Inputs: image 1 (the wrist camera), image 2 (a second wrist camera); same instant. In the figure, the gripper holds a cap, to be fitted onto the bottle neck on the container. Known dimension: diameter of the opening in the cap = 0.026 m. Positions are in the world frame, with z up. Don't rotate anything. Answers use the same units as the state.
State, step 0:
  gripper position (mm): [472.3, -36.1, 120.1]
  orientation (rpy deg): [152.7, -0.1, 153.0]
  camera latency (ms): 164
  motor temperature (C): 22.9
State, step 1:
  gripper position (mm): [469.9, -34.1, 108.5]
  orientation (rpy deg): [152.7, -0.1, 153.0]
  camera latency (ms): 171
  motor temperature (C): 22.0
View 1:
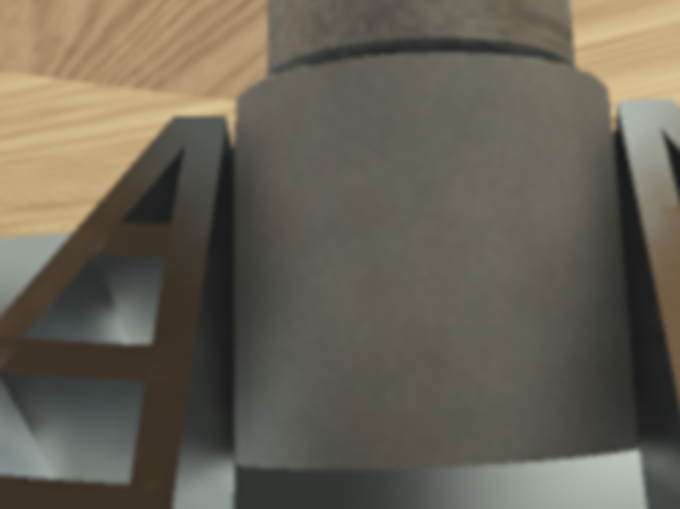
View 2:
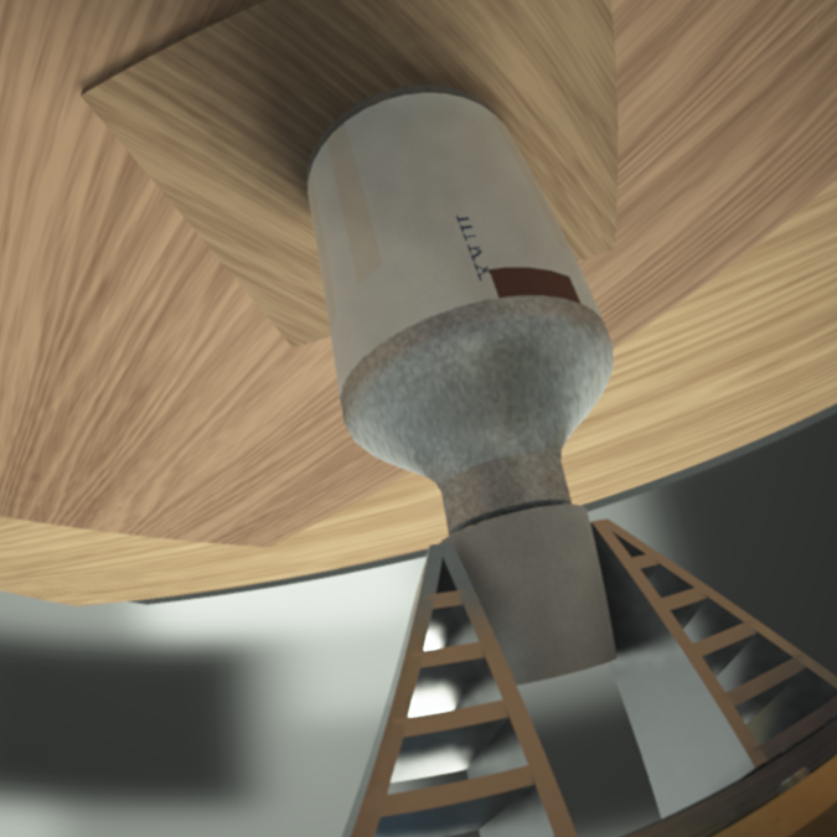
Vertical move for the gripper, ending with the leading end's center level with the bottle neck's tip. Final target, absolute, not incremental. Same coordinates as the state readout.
[469.9, -34.1, 107.2]
